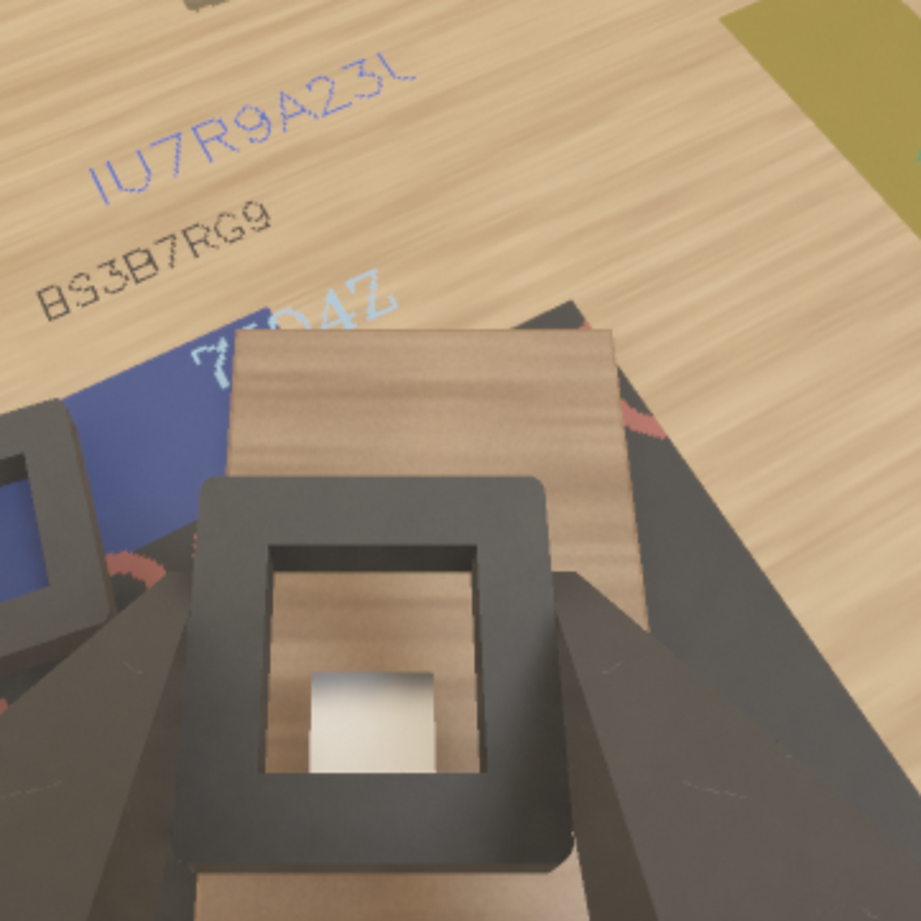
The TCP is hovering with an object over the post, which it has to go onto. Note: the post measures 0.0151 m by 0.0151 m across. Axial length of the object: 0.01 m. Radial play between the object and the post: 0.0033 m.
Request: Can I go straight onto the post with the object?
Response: Yes. It's lined up and straight, so guide it straight on.
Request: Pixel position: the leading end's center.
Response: [372, 675]
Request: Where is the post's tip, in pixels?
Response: [372, 737]
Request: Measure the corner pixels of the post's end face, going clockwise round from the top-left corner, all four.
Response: [312, 672], [433, 672], [436, 806], [308, 806]
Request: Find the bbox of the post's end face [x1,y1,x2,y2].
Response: [308, 672, 436, 806]
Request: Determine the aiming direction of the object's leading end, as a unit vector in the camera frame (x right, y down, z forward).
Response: [0.00, 0.56, 0.83]
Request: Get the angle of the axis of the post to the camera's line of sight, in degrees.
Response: 10.1°
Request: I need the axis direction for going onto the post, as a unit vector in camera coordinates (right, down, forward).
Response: [0.00, 0.56, 0.83]
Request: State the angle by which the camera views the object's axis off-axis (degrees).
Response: 12.6°
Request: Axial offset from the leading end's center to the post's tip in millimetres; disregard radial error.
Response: Can't tell exactly when looking along the axis: about 18 to 35 mm. A side view would help.
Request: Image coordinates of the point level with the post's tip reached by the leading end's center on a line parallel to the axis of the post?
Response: [372, 723]
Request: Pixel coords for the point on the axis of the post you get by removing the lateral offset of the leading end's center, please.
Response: [372, 691]
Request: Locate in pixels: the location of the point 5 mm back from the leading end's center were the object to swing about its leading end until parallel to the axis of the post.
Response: [372, 664]
